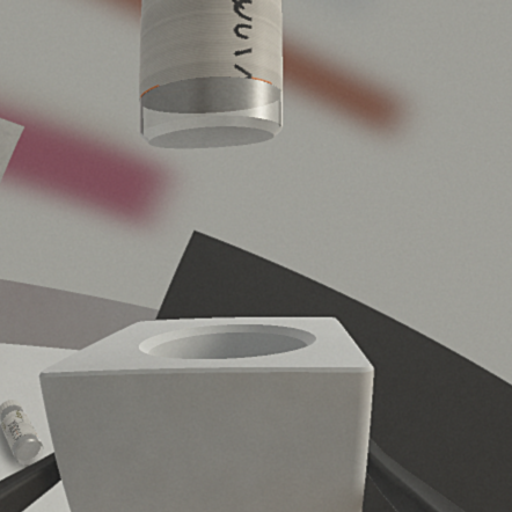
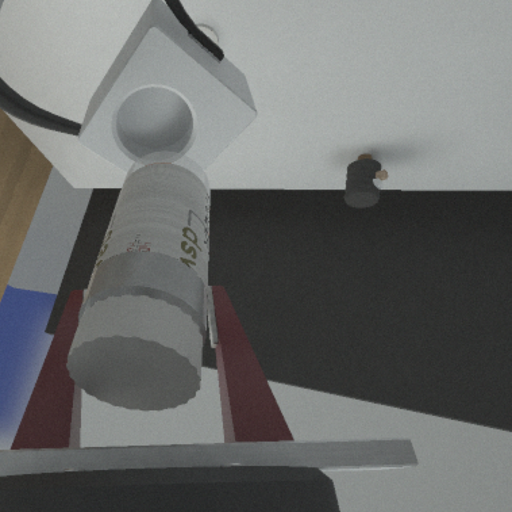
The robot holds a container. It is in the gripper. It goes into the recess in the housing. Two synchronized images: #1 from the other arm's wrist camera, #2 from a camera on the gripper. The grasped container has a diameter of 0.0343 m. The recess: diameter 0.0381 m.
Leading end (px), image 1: (211, 138)
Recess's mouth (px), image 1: (227, 338)
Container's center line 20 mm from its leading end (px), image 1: (210, 65)
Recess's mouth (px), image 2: (154, 128)
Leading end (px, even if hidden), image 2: (166, 189)
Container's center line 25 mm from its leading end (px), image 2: (160, 226)
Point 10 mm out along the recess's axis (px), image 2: (153, 139)
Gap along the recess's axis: 50 mm
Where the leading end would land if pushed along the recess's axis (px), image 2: (167, 128)
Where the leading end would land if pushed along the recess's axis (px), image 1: (214, 334)
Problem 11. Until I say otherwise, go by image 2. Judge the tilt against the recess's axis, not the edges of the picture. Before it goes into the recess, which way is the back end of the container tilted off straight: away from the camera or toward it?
The back end is tilted 4° toward the camera.
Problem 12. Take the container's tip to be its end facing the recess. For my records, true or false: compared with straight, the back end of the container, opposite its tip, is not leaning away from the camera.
True
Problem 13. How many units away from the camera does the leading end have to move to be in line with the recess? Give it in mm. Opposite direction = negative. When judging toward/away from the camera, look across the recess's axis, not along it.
0
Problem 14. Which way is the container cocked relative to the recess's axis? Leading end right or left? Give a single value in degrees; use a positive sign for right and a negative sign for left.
+5
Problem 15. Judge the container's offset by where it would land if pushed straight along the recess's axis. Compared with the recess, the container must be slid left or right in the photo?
Left
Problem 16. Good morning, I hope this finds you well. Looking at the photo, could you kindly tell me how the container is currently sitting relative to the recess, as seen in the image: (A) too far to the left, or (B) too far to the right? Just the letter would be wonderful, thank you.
B
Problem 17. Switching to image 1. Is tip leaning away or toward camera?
away
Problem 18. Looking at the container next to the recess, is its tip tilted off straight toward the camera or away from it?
Its tip is tilted off away from the camera.
